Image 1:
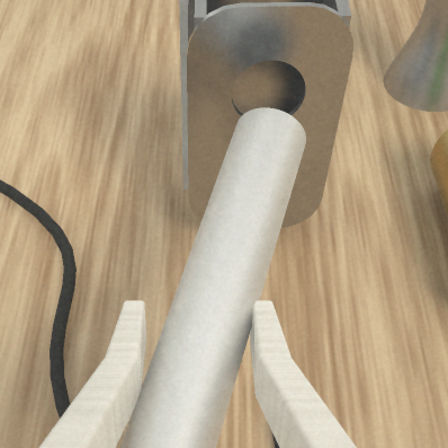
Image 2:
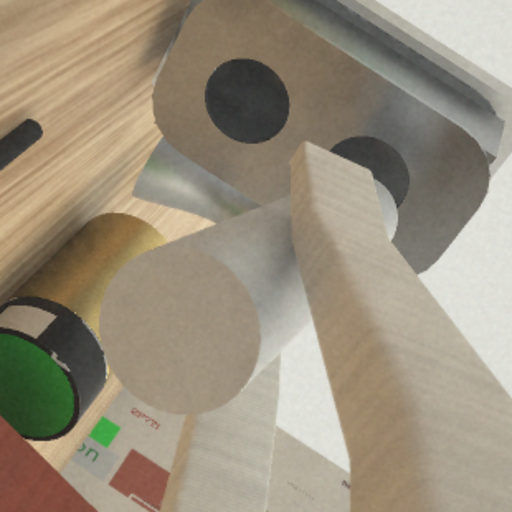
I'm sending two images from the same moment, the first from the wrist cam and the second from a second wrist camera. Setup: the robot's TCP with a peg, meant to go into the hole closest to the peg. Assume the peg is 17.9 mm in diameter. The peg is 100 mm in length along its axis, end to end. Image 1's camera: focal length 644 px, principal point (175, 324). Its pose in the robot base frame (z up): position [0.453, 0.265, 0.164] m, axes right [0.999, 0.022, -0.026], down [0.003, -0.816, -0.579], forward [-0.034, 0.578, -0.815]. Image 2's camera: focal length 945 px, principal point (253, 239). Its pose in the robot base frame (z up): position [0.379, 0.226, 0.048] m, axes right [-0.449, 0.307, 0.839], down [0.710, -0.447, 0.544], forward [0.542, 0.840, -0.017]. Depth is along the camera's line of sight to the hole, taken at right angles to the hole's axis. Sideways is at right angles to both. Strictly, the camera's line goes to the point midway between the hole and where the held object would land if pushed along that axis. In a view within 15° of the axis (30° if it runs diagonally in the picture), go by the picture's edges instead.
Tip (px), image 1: (270, 135)
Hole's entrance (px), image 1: (268, 93)
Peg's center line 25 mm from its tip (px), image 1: (244, 214)
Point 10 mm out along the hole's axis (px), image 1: (270, 117)
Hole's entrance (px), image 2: (364, 178)
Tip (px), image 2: (353, 217)
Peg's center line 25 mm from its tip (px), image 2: (328, 233)
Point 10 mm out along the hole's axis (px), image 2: (354, 196)
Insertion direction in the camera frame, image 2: [0.31, -0.45, 0.84]
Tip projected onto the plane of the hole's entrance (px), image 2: (372, 179)
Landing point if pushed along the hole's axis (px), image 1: (266, 88)
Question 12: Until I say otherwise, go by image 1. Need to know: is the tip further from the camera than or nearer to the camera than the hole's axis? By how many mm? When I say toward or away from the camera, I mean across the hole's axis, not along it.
Nearer, 2 mm
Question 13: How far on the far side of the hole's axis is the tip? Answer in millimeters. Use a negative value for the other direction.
-2
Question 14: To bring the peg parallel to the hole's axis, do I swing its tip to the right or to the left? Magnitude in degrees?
Left, 18°
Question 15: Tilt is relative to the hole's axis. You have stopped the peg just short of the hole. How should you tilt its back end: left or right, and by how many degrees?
Right, 18°
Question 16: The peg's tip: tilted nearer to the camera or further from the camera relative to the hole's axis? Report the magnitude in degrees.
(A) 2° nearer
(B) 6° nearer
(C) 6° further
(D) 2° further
B
